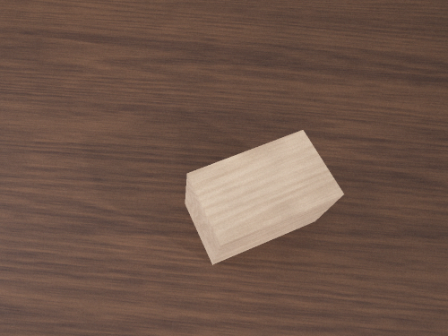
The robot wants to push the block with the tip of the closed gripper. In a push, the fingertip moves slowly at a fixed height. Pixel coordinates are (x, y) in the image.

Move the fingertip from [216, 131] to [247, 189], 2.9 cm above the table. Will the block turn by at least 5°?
No
